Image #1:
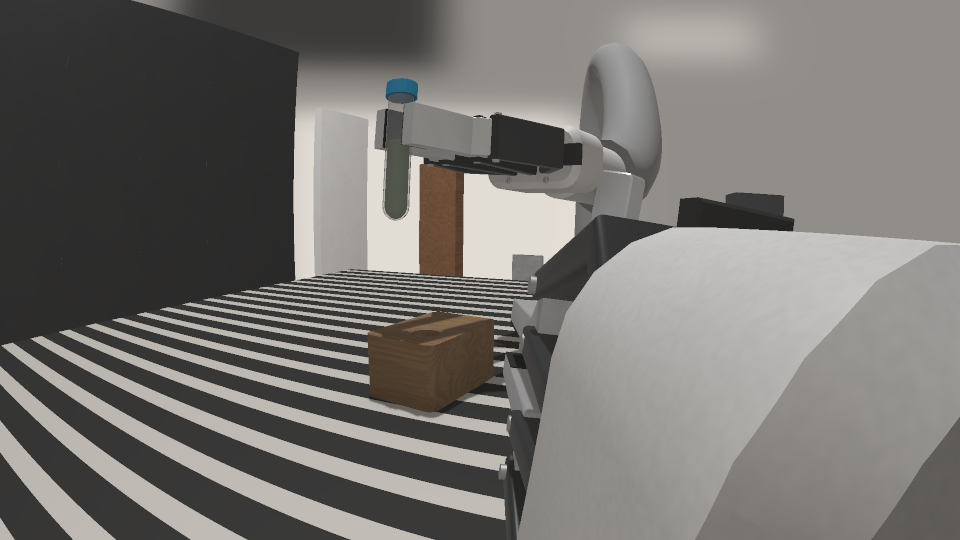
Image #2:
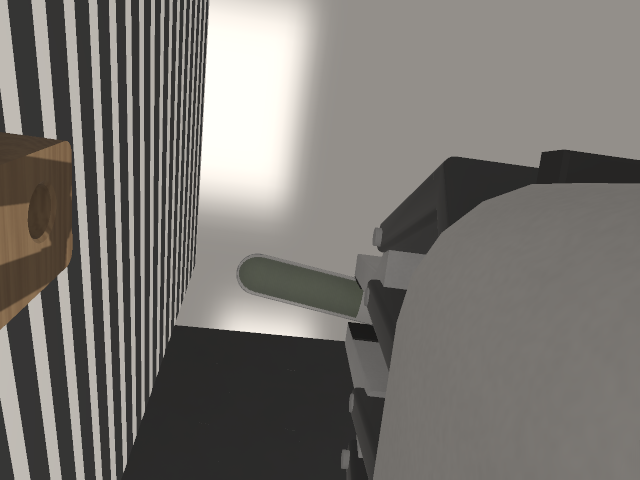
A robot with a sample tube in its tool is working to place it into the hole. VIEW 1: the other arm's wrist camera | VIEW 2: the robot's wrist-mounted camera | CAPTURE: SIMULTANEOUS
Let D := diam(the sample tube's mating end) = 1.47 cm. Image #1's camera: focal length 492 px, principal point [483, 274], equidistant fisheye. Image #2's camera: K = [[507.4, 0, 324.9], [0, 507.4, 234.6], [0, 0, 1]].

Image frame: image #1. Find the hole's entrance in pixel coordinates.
[426, 331]

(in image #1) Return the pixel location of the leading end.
[395, 220]

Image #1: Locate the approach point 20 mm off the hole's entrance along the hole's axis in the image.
[425, 296]

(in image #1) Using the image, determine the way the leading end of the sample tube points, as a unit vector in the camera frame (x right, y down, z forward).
[-0.01, 1.00, -0.04]

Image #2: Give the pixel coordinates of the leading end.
[237, 269]

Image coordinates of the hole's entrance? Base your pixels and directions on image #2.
[42, 211]

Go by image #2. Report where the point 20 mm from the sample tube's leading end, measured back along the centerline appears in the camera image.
[292, 283]

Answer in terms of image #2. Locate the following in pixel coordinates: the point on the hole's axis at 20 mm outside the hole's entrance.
[108, 219]

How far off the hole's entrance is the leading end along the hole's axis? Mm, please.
61.6 mm

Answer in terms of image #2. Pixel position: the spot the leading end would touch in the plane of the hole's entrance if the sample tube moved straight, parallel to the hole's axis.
[53, 248]

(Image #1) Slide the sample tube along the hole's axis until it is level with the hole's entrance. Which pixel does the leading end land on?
[396, 330]

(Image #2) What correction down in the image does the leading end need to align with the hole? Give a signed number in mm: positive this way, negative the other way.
-11.5

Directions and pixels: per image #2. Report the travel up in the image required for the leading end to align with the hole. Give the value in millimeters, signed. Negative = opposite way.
+11.5

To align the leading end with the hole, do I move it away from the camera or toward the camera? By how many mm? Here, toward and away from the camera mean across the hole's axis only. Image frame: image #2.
toward, 12.2 mm

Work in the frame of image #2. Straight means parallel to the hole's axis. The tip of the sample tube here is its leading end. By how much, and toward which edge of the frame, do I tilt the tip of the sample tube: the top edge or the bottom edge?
7.8° toward the bottom edge

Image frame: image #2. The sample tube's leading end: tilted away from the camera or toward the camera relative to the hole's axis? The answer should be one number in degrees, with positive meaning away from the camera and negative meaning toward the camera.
+6.6

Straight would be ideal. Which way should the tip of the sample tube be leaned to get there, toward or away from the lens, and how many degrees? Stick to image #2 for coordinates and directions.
Toward the lens, 6.6°
